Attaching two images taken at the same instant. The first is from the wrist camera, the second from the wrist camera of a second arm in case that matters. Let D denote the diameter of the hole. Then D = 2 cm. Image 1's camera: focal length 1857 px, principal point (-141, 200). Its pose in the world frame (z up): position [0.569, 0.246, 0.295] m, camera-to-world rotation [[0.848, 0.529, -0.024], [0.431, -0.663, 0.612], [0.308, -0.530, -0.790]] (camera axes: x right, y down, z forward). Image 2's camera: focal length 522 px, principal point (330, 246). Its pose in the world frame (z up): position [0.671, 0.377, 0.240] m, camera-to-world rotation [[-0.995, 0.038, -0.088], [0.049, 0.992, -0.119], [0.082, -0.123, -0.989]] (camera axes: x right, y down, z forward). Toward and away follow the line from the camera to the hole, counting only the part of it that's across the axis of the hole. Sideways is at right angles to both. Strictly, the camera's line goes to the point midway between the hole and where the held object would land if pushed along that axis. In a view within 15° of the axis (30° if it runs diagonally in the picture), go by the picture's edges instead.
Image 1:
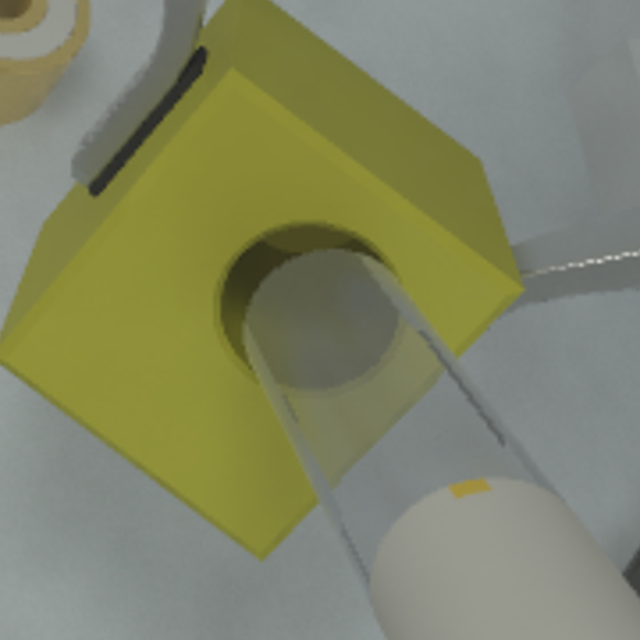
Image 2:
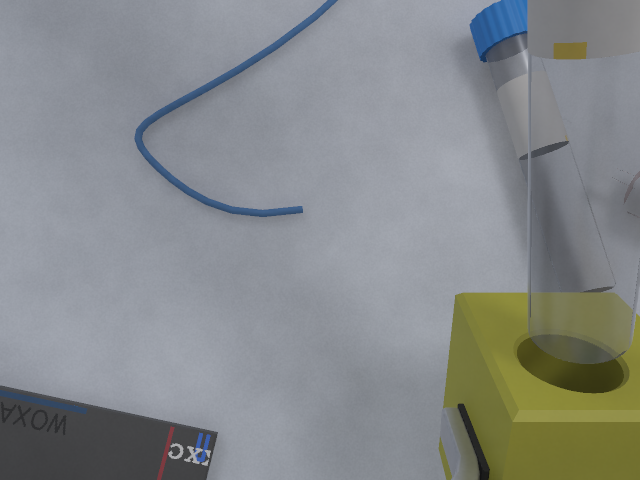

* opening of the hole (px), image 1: (309, 311)
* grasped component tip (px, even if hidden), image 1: (324, 324)
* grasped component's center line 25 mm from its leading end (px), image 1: (386, 423)
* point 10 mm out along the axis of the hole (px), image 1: (309, 344)
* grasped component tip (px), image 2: (578, 333)
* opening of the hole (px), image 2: (569, 358)
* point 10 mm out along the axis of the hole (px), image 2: (578, 315)
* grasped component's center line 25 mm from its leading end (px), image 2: (585, 221)
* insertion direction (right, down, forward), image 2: [0.00, 0.92, 0.40]
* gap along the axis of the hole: 7.1 mm
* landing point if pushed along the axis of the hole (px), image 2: (571, 364)
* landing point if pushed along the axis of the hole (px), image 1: (323, 301)

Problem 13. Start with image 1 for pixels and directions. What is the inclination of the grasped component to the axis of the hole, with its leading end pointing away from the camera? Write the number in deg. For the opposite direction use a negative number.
-2.2

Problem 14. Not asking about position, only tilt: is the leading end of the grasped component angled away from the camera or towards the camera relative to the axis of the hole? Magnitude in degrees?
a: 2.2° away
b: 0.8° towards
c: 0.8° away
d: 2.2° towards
d

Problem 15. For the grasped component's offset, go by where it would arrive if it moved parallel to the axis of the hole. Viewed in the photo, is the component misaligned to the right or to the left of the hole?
Right

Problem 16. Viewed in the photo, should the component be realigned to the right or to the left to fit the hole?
Left

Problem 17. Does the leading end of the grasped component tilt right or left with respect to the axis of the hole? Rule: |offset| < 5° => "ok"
left

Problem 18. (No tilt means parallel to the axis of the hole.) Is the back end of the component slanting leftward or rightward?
It slants rightward.

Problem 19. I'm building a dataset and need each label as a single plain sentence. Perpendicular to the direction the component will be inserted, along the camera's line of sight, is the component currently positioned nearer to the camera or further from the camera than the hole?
It is positioned nearer to the camera.
